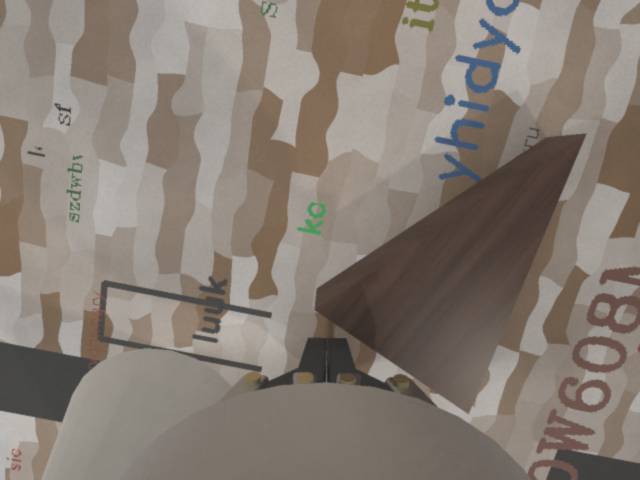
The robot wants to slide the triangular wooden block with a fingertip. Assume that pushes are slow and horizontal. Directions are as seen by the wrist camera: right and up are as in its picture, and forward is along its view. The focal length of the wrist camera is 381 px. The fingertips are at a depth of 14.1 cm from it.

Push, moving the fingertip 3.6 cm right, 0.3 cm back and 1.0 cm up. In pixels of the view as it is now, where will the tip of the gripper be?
[426, 336]

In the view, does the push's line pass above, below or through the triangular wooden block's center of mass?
Below it

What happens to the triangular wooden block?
It slides, and turns counterclockwise by about 20° (seen from above).
